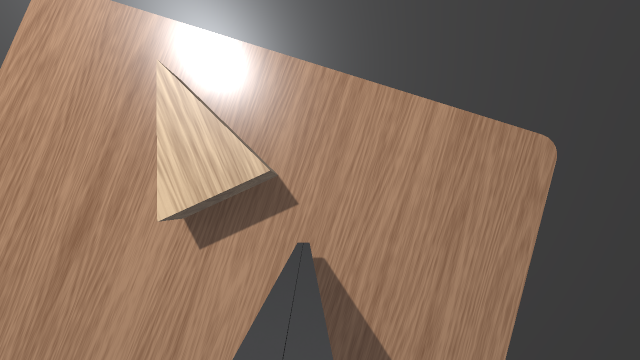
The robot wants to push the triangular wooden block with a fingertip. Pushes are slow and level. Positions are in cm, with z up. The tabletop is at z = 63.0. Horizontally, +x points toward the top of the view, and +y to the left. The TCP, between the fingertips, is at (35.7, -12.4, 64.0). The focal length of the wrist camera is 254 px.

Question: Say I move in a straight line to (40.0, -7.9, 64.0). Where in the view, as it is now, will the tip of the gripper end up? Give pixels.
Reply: (223, 176)

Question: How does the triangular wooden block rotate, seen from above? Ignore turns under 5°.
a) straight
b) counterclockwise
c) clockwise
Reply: a

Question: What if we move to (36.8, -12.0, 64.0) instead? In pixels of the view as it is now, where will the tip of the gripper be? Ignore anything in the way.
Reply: (296, 235)

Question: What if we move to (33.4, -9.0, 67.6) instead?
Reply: (211, 333)

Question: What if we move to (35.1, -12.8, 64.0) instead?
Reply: (310, 266)
